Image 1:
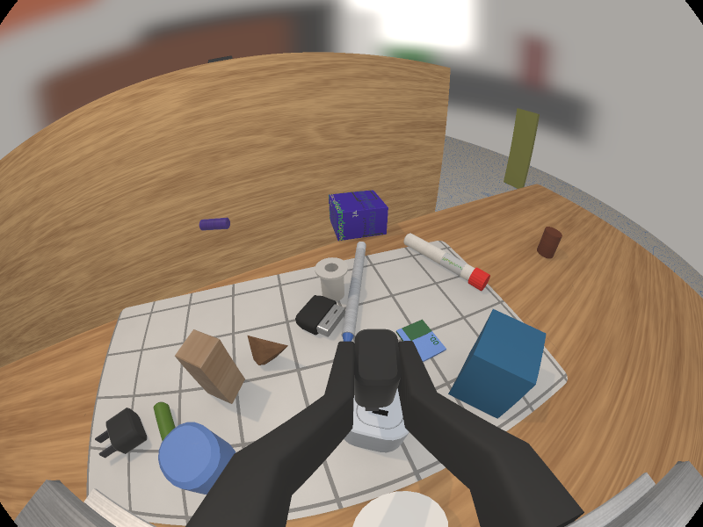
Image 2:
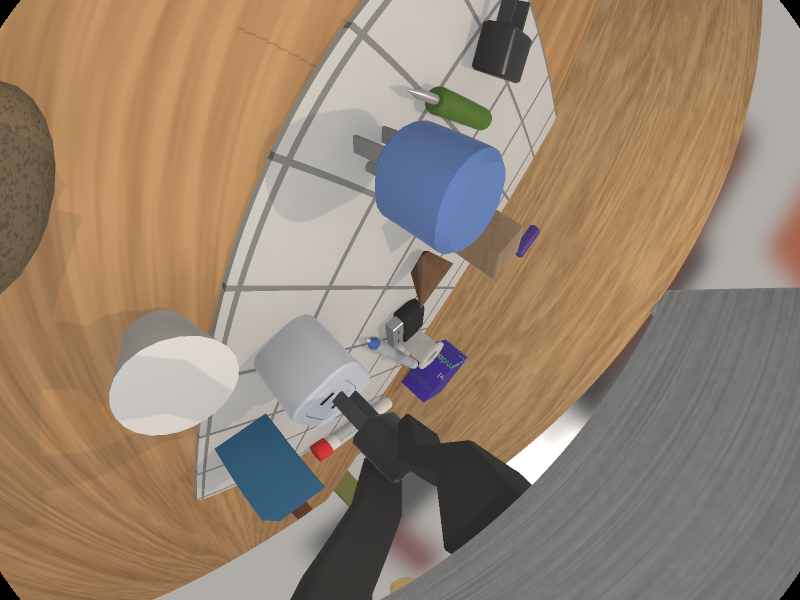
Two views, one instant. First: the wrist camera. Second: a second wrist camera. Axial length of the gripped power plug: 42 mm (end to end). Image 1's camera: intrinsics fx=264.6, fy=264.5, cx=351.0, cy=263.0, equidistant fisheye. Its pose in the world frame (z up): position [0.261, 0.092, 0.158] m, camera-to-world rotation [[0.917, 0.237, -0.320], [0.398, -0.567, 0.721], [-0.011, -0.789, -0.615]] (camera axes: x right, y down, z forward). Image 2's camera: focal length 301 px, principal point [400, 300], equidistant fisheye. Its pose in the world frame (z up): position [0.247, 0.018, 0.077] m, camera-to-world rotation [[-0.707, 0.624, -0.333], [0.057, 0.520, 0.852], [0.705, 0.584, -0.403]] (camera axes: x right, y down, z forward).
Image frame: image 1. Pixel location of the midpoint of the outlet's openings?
[383, 400]
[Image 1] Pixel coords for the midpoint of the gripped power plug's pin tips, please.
[371, 398]
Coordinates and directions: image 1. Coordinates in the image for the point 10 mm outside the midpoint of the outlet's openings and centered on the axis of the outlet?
[385, 392]
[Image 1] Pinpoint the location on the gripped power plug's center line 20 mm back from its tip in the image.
[374, 380]
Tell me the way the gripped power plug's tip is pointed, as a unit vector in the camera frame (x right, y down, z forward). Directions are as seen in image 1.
[0.01, 0.78, 0.62]
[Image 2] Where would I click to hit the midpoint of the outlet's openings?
[332, 401]
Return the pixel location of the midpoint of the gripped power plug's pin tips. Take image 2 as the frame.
[344, 395]
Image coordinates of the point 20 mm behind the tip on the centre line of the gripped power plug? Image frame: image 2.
[375, 428]
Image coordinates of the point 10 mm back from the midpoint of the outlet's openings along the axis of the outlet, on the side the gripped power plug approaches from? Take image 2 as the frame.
[347, 417]
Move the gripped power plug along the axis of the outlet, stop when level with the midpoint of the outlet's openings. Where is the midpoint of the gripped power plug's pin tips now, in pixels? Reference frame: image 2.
[340, 391]
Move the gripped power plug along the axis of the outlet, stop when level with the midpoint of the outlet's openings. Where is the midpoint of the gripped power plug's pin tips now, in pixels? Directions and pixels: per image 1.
[371, 399]
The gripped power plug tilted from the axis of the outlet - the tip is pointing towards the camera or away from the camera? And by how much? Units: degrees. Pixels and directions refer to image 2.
0.6° away
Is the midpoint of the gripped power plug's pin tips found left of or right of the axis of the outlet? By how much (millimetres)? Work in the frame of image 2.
5.5 mm right
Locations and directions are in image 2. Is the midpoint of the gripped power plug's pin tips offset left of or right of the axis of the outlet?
right
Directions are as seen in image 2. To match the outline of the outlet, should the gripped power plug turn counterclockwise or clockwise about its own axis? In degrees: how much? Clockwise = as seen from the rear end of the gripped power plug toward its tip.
15.1° clockwise
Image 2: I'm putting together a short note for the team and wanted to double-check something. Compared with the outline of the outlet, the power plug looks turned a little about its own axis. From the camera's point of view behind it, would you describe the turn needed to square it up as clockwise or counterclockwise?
Clockwise
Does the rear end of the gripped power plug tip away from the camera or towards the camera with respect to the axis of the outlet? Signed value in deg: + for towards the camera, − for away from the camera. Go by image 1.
0.6
